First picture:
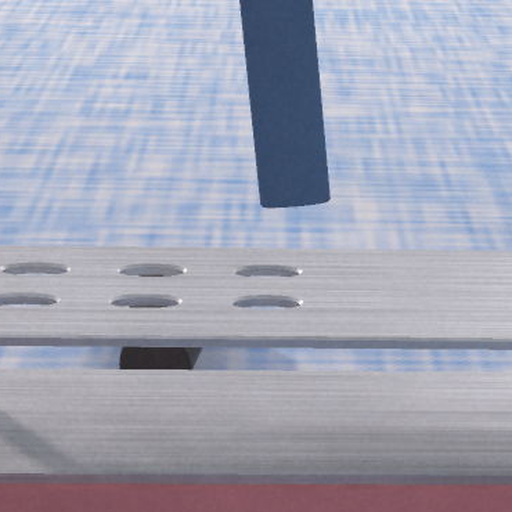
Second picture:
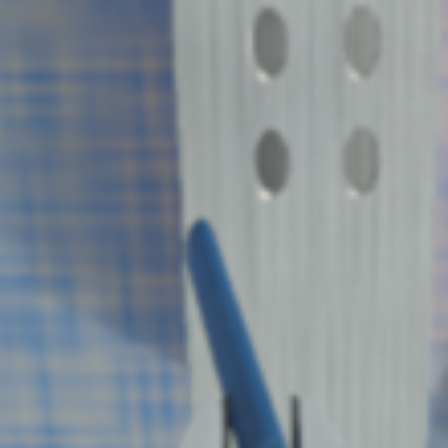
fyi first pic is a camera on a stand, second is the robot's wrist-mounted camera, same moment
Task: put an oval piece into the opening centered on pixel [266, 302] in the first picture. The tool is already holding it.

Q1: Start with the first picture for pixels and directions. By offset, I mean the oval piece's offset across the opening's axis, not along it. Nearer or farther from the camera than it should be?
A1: nearer
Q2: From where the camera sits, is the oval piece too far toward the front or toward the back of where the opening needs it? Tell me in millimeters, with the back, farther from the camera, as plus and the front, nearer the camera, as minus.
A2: -9.4 mm
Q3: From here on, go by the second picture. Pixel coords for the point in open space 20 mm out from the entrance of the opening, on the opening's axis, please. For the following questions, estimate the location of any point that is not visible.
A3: (270, 225)
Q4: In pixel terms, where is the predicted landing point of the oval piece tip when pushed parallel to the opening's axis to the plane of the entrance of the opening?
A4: (207, 191)
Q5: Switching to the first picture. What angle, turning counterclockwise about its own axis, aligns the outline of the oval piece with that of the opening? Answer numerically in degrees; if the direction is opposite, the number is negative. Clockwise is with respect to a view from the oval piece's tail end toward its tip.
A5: 1
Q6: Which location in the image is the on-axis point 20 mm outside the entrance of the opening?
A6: (266, 178)
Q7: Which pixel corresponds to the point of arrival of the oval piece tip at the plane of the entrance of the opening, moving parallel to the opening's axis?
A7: (294, 326)
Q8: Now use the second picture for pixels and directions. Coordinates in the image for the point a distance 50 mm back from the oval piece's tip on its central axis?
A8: (253, 422)
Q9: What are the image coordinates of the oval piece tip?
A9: (201, 251)
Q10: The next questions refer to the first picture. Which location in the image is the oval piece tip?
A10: (295, 204)
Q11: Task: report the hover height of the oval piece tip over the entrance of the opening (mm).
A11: 19.2 mm
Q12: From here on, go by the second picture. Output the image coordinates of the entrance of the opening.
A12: (271, 164)
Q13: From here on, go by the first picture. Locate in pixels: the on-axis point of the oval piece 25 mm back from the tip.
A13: (278, 27)
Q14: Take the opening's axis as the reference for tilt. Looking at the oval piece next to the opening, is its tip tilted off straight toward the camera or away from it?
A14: Its tip is tilted off toward the camera.
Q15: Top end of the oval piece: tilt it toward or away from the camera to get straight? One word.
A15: toward
